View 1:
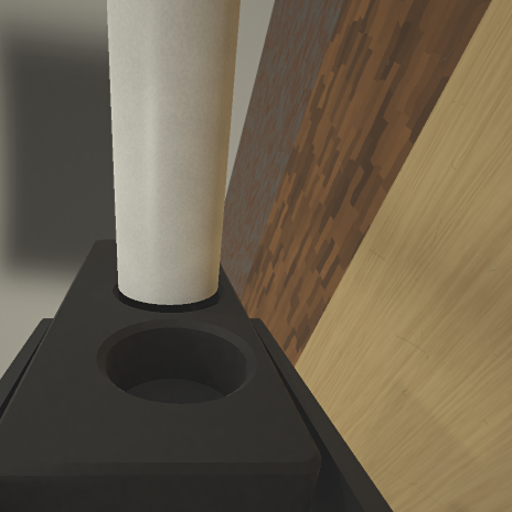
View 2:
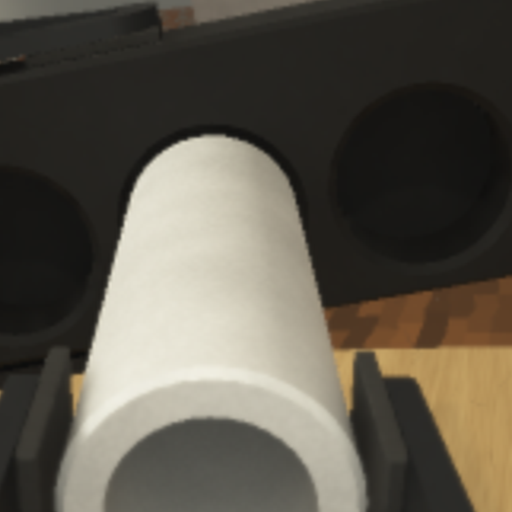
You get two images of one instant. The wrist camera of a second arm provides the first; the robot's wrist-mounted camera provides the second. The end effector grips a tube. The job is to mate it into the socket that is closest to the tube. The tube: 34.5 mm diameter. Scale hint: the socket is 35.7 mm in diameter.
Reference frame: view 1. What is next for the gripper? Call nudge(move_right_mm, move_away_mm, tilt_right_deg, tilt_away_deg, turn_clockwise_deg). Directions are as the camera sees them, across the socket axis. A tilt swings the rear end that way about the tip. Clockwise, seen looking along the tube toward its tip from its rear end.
nudge(0.4, -0.1, 0, 0, 0)
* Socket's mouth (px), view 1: [168, 289]
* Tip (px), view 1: [167, 284]
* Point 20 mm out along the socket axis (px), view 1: [170, 232]
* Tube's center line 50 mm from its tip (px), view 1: [170, 125]
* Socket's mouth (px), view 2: [212, 221]
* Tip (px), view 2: [212, 221]
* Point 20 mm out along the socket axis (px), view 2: [212, 251]
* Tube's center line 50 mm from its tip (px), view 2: [212, 308]
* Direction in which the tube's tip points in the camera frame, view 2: [0.01, -0.41, 0.91]
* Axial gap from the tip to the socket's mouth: 1.6 mm
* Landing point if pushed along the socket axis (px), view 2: [212, 219]
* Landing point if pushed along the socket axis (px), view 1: [167, 289]

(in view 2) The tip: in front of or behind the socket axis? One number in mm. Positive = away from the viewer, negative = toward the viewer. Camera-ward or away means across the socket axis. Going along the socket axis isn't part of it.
-0.4
